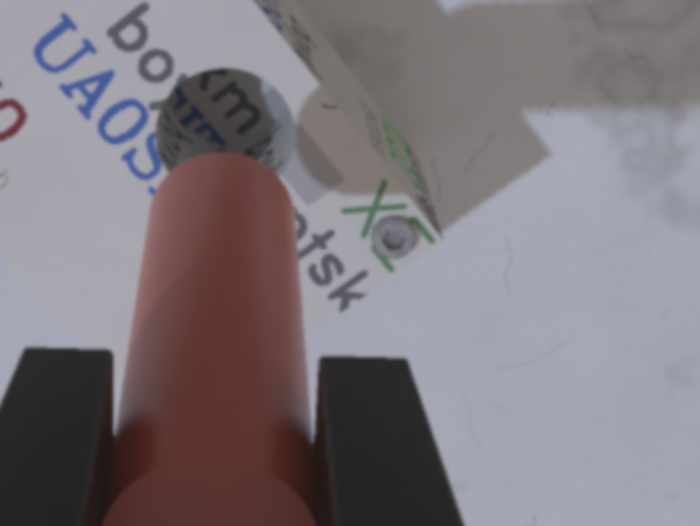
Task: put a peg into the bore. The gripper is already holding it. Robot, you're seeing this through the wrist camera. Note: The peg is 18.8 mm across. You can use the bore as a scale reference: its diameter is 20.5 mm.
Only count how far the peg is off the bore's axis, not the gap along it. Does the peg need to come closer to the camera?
Yes.
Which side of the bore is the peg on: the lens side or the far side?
the far side
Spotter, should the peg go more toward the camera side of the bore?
Yes
